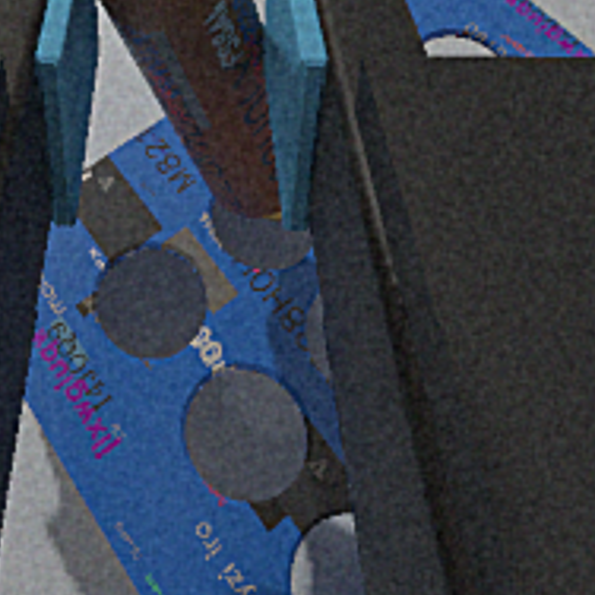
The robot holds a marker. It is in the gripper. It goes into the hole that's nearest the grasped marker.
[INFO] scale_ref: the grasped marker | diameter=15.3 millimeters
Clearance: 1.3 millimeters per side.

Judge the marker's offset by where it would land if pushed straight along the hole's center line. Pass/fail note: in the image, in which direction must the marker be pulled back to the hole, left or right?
Left
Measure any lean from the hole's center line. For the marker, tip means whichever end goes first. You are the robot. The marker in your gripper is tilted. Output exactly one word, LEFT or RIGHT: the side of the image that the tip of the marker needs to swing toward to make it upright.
LEFT
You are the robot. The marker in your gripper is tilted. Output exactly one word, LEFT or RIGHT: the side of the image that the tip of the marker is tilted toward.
RIGHT
